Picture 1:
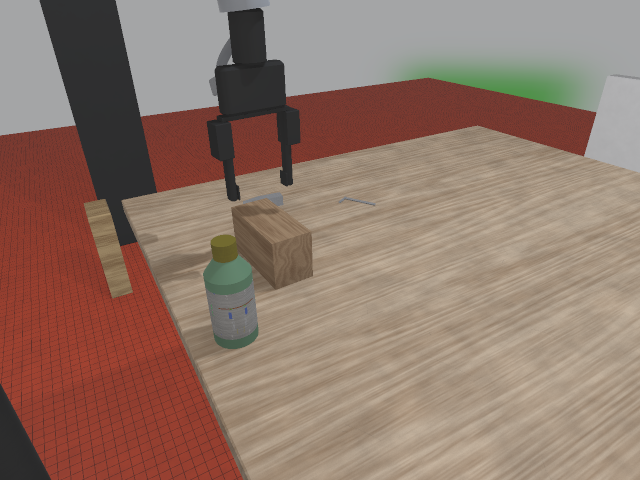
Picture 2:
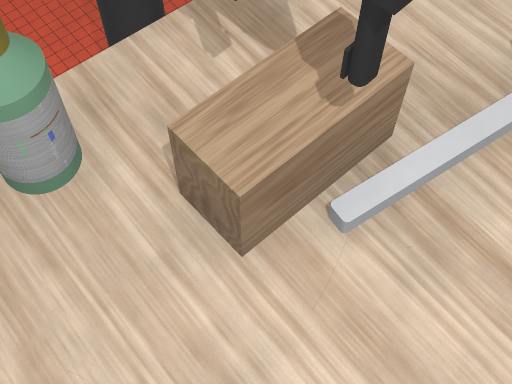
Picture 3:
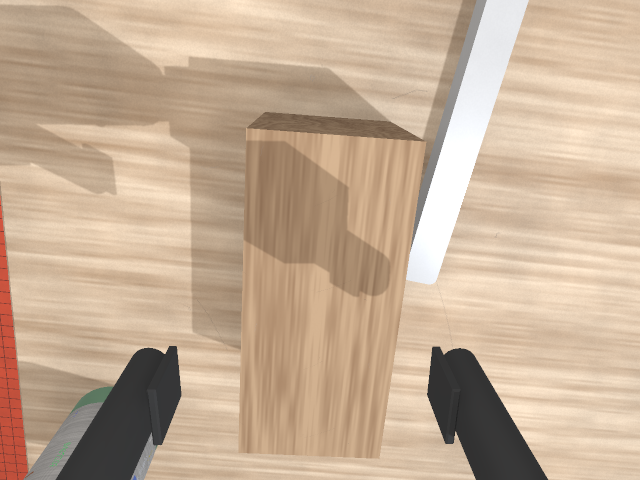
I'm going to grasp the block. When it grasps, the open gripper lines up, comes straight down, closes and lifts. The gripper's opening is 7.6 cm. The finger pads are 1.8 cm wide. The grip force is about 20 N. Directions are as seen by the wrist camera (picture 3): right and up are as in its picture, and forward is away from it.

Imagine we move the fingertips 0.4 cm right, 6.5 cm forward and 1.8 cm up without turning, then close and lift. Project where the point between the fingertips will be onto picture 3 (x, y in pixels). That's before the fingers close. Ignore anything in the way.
(319, 289)

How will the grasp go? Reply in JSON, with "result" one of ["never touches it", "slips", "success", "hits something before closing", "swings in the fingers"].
{"result": "success"}

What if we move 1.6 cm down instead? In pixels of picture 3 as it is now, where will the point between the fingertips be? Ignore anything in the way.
(305, 423)

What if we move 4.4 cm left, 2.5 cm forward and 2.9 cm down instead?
(184, 433)

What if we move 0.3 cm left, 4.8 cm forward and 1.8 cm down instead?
(300, 383)

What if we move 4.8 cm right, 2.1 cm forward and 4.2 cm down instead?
(445, 473)
